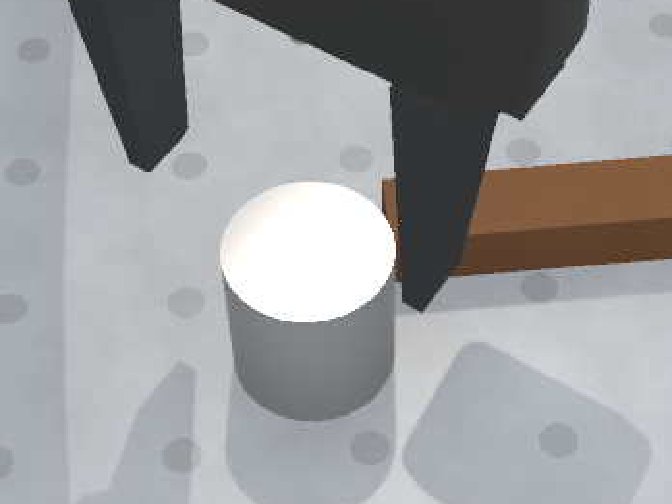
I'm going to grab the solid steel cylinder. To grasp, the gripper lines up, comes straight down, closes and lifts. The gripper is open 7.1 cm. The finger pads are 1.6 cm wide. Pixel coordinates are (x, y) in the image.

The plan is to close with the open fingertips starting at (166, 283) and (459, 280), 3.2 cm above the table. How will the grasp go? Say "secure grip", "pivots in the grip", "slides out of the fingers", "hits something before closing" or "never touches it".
secure grip
